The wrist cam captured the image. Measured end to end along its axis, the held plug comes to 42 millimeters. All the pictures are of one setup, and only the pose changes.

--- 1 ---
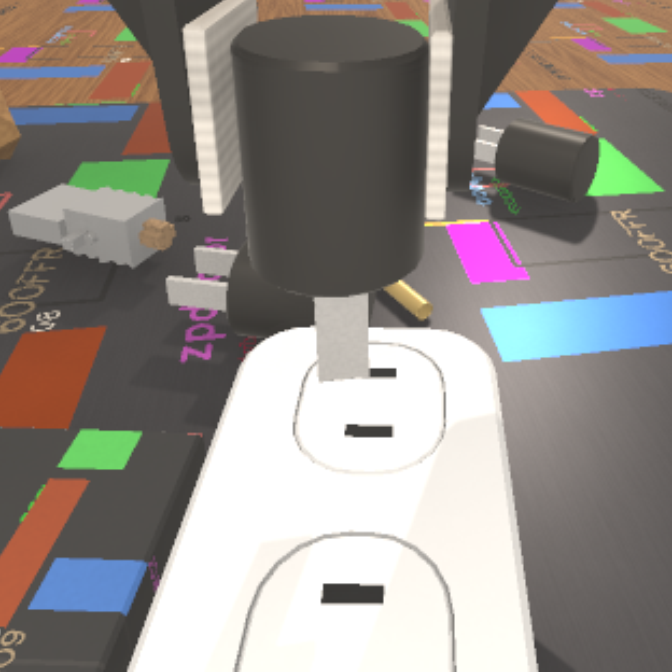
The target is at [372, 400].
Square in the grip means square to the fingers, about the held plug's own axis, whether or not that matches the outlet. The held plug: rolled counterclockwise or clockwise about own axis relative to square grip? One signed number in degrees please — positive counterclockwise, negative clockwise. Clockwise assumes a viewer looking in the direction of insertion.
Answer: 10.4
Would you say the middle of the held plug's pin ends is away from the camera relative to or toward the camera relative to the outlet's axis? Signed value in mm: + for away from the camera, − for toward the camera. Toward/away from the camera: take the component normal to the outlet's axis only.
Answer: -8.4
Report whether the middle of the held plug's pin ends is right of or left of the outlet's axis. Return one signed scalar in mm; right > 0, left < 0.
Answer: -4.5

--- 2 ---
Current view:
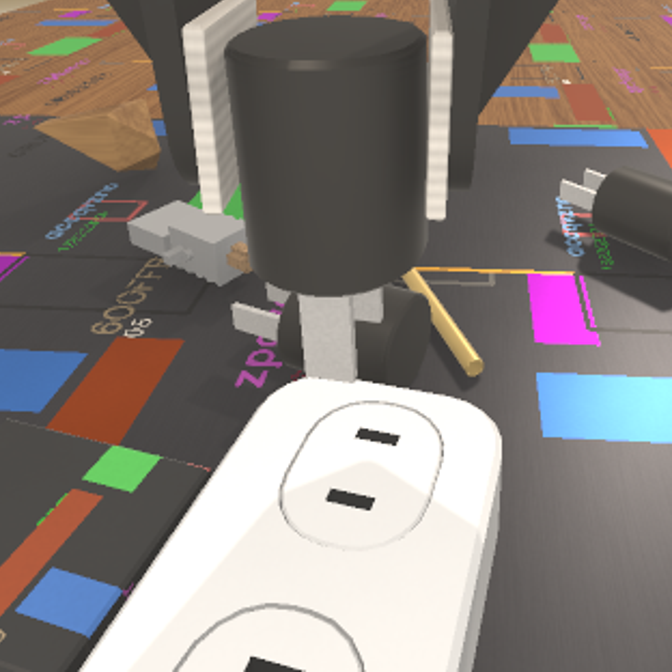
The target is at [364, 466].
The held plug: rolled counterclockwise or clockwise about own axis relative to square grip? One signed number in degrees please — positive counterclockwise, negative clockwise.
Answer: -11.8
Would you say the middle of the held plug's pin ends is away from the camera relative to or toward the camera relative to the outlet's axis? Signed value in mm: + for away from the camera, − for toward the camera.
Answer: -4.6
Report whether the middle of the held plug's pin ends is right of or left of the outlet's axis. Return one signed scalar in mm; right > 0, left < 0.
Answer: -1.5

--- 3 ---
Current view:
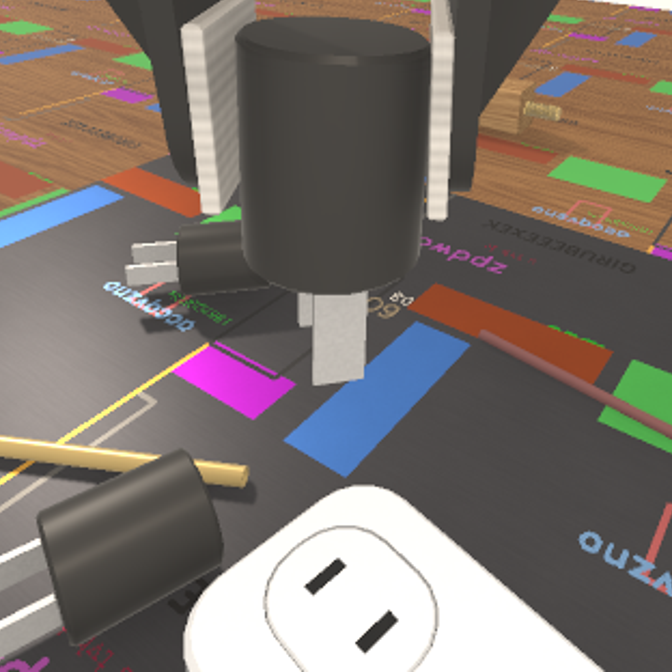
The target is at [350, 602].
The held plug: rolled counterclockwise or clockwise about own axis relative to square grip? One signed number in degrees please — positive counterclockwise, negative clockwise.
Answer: 17.2
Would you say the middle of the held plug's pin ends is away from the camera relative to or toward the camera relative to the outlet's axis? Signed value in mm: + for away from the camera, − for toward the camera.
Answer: 2.1
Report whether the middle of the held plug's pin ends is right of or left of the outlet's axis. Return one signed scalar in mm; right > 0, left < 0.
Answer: -1.8

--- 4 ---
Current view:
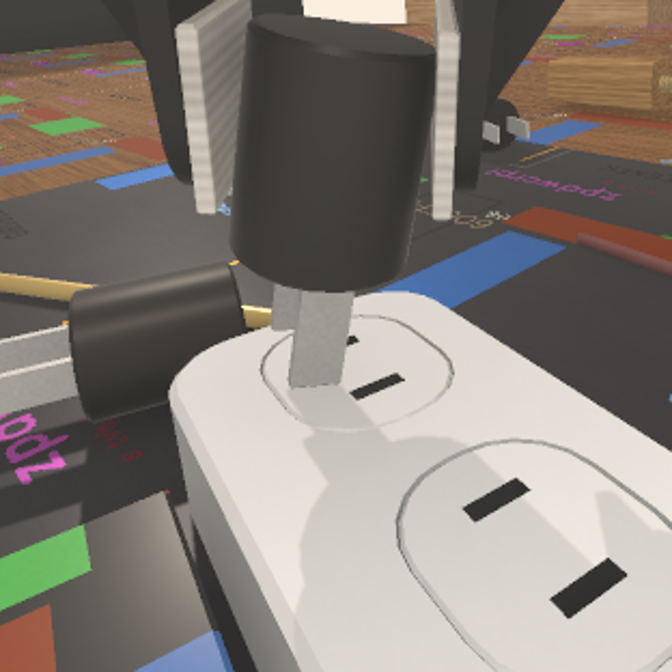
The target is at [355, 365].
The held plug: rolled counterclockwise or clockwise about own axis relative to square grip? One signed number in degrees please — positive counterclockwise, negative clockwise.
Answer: 21.4
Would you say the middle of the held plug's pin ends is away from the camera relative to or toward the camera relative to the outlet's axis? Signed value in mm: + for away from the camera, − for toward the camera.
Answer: -2.5
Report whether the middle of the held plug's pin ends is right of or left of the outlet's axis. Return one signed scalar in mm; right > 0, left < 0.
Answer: -6.7

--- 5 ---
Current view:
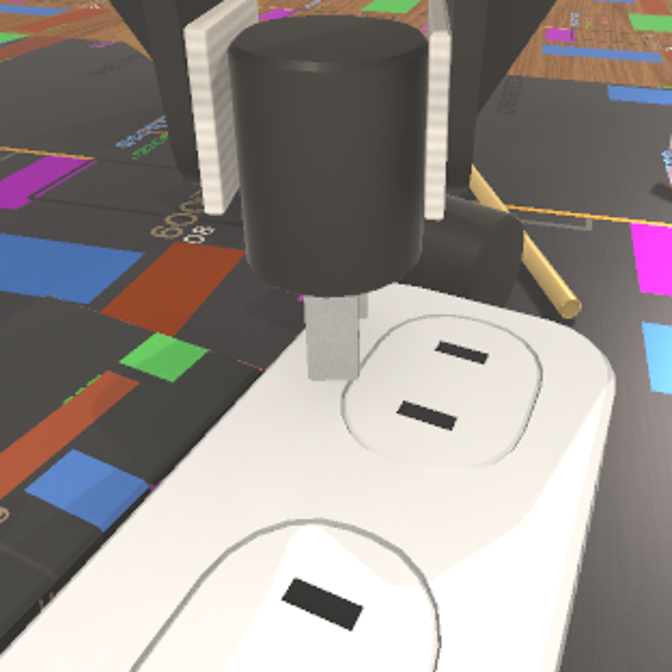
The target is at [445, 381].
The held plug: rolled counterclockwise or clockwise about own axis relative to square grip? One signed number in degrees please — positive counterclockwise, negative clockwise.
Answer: 0.0
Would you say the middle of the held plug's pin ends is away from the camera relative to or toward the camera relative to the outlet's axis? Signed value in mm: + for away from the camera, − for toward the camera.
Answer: 6.2
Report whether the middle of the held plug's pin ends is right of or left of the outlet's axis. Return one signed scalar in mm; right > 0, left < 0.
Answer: -13.9

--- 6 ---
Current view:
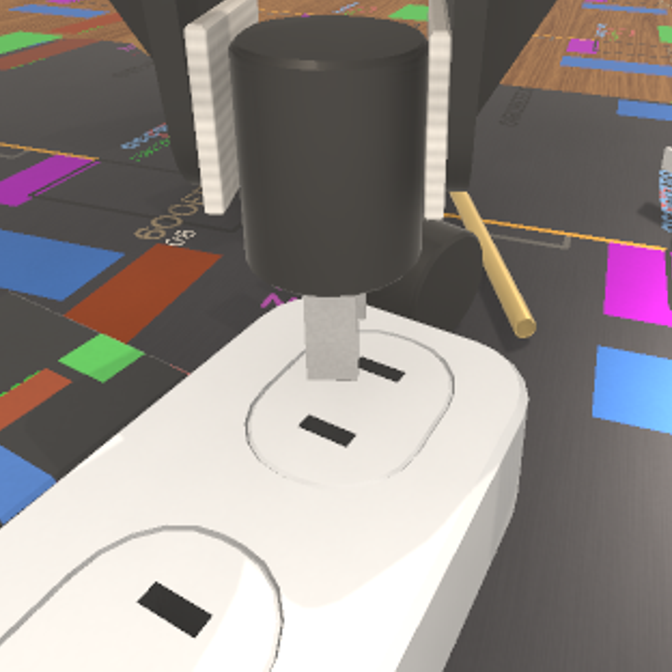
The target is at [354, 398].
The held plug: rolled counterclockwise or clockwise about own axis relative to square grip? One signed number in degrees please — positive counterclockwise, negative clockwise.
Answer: 0.0
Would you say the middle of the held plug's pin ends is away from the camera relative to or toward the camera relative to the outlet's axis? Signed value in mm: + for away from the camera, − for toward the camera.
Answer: 5.3
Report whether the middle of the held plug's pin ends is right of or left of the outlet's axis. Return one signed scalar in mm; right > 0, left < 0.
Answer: -1.9

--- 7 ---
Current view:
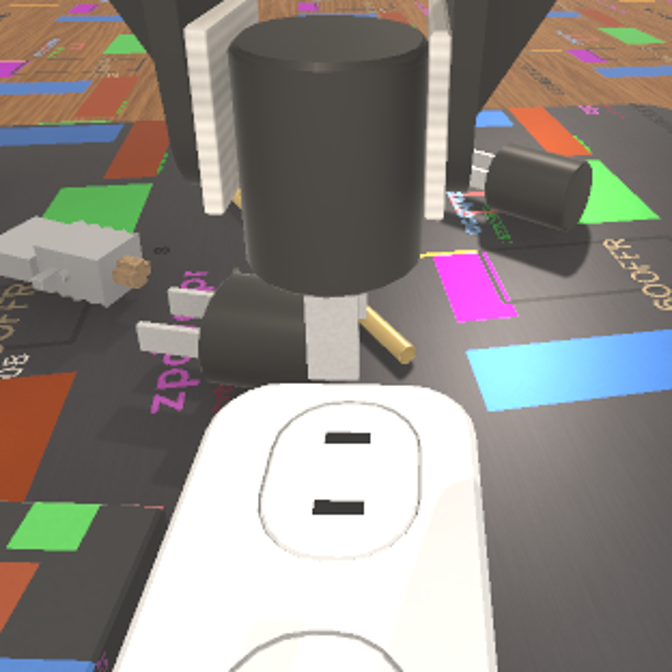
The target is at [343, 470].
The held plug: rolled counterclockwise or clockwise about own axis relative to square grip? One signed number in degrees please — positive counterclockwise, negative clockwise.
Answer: 0.0
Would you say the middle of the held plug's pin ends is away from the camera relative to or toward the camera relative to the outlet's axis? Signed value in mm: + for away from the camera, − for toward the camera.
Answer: 0.0
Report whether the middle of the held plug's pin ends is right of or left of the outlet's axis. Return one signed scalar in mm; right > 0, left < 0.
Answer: 0.0

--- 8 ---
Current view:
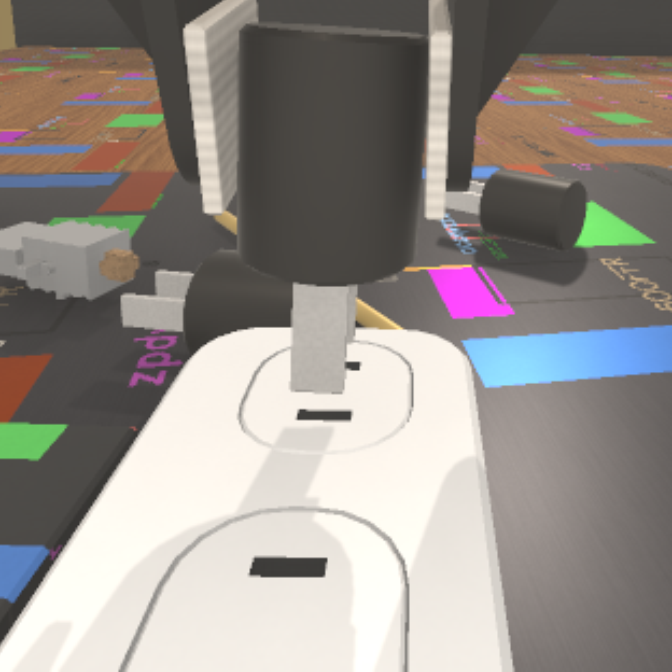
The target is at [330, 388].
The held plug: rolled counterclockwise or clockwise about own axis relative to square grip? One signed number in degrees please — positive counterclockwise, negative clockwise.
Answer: 0.0
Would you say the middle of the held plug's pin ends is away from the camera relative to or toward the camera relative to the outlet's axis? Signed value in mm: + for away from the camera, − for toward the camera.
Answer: -6.4
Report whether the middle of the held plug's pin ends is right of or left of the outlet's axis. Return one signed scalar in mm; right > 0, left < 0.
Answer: -0.8
